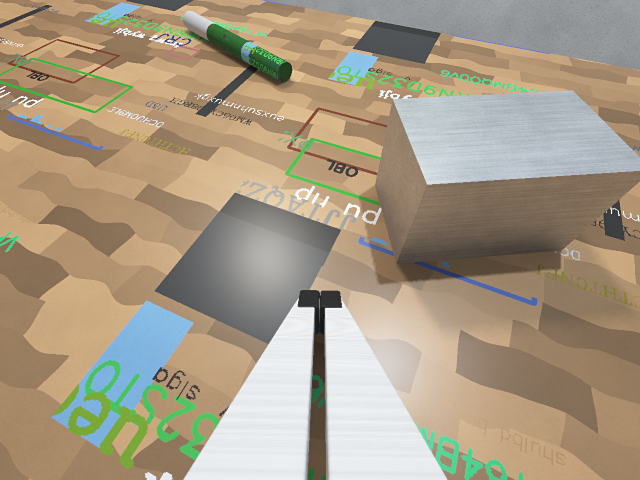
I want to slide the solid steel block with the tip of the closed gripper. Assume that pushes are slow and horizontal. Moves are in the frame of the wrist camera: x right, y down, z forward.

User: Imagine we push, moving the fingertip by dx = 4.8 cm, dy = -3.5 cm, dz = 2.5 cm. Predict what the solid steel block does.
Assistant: It slides along with almost no turn.
